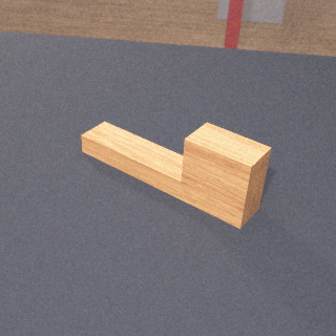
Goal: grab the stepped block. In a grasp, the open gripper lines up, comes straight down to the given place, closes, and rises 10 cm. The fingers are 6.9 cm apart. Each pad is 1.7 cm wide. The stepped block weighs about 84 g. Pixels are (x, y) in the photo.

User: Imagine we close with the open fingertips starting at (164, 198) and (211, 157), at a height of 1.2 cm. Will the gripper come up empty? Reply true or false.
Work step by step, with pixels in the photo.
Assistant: Way in: clear.
The fingers overlap it by 4.3 cm from their tips.
Width at the pads: 2.9 cm
Once gripped, the pads press on it head-on.
Weight: about 84 g
Center of mass: (190, 167), 0.3 cm horizontally from the middle of where it's gripped
The pads can hold that.
Answer: false
